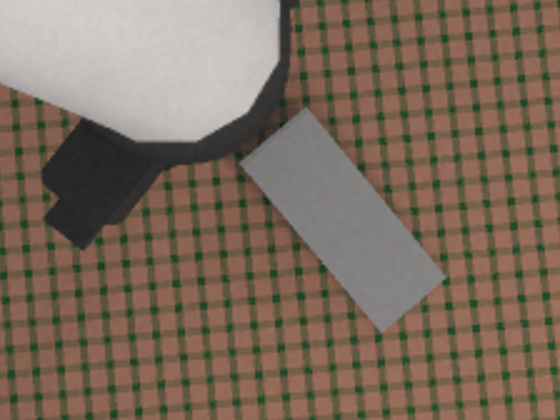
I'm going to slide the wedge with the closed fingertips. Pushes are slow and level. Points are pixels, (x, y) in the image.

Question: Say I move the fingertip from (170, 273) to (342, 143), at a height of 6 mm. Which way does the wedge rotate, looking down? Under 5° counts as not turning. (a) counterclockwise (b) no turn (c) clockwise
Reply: c
